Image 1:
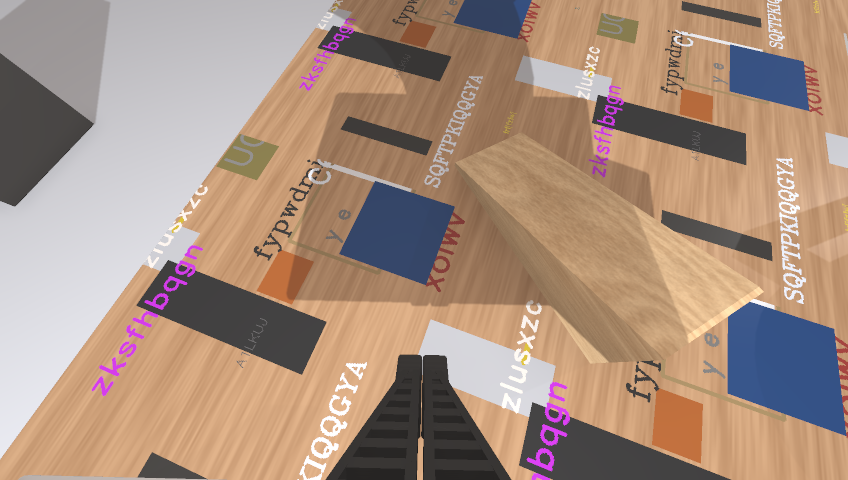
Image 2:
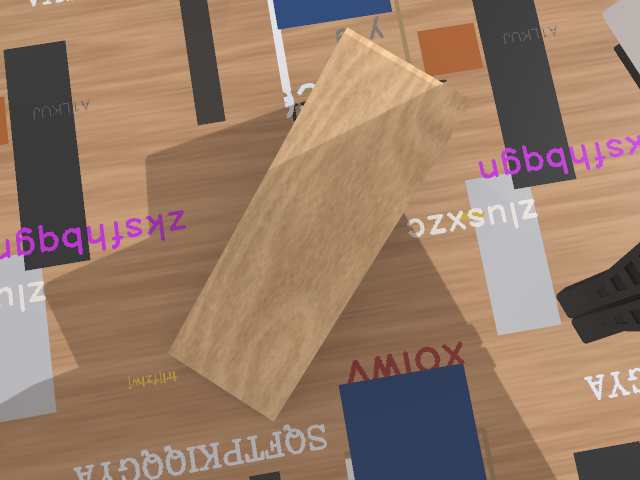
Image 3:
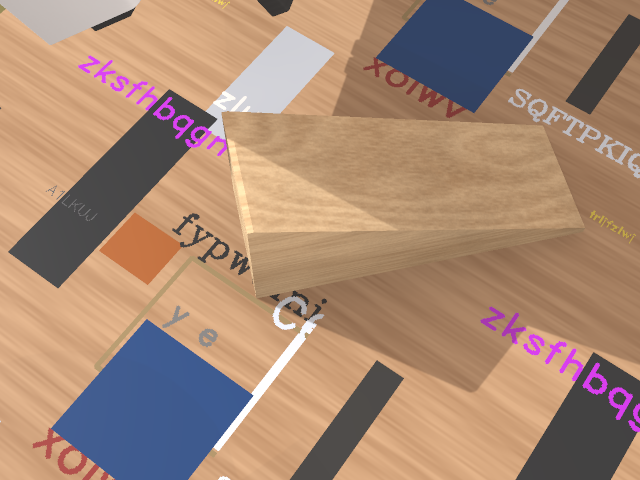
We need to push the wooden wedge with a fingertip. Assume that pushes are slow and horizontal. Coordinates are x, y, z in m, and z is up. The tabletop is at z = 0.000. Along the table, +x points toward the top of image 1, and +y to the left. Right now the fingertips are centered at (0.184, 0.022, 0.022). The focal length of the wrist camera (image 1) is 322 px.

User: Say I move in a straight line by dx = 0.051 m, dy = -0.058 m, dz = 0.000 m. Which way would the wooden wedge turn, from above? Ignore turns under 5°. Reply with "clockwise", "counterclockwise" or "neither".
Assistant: clockwise

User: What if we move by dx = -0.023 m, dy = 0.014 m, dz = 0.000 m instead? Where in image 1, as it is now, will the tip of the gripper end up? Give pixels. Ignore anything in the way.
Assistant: (383, 433)

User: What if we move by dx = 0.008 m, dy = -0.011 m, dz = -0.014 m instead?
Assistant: (448, 346)
